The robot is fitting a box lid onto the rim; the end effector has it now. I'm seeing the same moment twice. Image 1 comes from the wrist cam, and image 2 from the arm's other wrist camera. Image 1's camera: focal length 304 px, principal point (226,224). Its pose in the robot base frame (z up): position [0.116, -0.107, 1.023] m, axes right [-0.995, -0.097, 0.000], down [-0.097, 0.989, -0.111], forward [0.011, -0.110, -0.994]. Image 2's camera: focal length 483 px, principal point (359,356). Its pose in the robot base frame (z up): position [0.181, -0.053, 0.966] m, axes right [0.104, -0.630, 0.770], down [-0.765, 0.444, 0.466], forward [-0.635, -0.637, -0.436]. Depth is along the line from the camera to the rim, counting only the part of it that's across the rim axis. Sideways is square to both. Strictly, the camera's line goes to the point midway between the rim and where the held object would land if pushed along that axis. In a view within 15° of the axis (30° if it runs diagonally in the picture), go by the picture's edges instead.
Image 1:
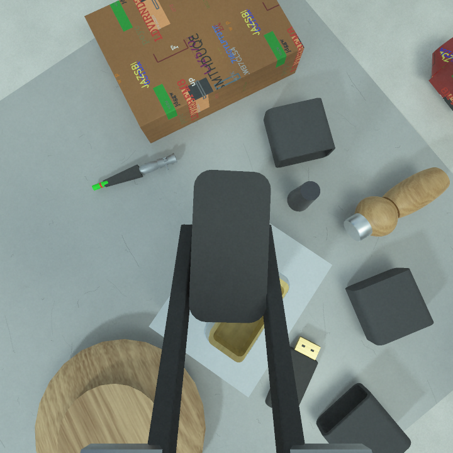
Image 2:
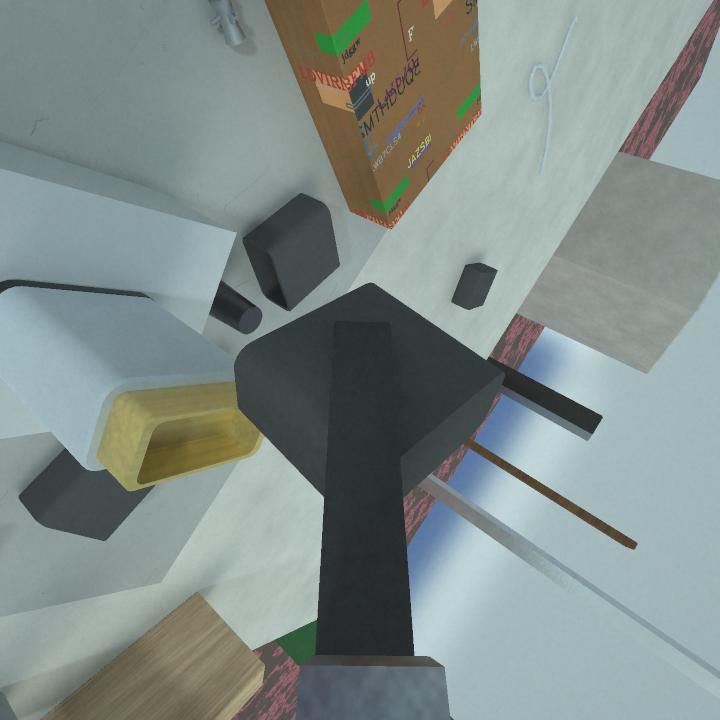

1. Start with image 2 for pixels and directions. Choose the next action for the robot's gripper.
Swing the box lid's tail end 7° up in the image, pivoting on its leading end. Turn it 32° clockwise, as seen from its tail end. Move the box lid 27.1 mm down in the image and 4.4 mm closer to the camera. Then guide it straight on.
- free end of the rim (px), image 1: (249,313)
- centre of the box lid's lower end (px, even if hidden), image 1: (223,240)
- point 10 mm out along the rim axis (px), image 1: (251,318)
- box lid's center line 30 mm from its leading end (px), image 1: (229,245)
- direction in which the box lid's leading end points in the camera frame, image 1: [-0.06, 0.01, 1.00]
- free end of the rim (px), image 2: (211,440)
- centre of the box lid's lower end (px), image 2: (311,344)
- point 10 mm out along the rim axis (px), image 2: (245,469)
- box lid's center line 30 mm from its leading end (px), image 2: (418,434)
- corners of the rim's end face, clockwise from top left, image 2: (146,420), (279,399), (256,454), (122,494)
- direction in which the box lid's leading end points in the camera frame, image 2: [-0.70, -0.56, 0.45]
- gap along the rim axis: 2.4 mm
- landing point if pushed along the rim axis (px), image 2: (303,339)
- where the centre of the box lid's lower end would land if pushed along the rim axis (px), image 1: (223,240)
